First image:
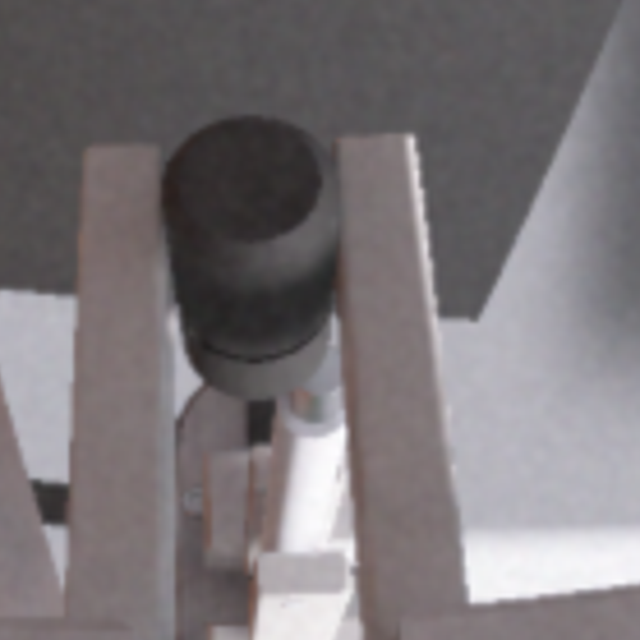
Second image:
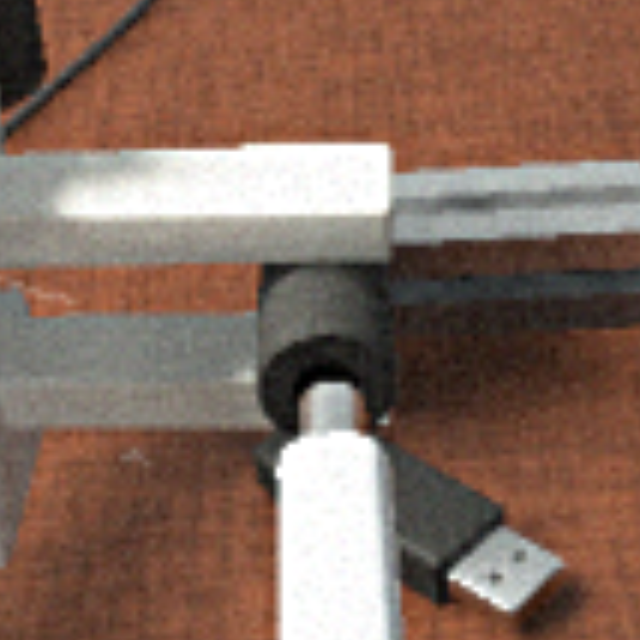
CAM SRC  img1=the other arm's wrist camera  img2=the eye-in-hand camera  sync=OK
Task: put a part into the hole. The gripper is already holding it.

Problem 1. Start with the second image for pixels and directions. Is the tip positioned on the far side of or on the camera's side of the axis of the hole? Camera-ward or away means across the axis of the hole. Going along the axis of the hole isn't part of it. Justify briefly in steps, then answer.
The second image: tip at (332, 406), hole at (326, 390)
The first image: tip at (319, 369), hole at (256, 335)
Let g be the gap along the axis, d the offset away from the second image's camera, and s the offset to the right in the second image
s ≈ 0.4 mm
In the second image it looks 1.2 mm out along the axis: 0.6 g + 0.8 d = 1.2
In the first image it looks 5.1 mm across the axis (right is positive): -1.0 d - 0.02 s = 5.1
Solving: g = 8.8 mm, d = -5.1 mm
Answer: Camera's side

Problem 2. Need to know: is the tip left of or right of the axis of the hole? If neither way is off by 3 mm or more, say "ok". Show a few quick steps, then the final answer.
Tip at (332, 406), hole at (326, 390)
Gap along the axis ≈ 8.8 mm
Pushed straight in, it lands at (330, 337)
Its miss has a component of 4.8 px right
Scale that way ≈ 12.85 px/mm
Offset = 4.8 / 12.85 = 0.4 mm
Answer: ok

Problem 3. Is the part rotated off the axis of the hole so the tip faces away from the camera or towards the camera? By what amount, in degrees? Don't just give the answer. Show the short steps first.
Tip at (332, 406)
20 mm back along its center line: (341, 603)
If it were straight, that would be at (336, 595)
The difference has a component of 9.0 px away from the camera
At about 11.21 px/mm, that's 9.0 / 11.21 = 0.8 mm
Its tail end leans asin(0.8 / 20) = 2° that way, so its tip points towards the camera
Answer: Towards, 2°
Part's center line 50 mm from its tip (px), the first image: (290, 525)
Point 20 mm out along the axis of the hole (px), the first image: (259, 423)
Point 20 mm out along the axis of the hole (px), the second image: (329, 561)
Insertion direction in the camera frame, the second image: [-0.02, -0.62, 0.79]
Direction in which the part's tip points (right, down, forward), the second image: [-0.04, -0.65, 0.76]
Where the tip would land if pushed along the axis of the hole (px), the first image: (322, 326)

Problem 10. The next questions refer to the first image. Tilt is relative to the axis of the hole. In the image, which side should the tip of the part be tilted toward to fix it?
Left

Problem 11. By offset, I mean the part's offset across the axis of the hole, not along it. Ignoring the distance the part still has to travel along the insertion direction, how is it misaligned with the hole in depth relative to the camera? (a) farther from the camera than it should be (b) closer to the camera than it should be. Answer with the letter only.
a

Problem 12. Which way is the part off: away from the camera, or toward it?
away
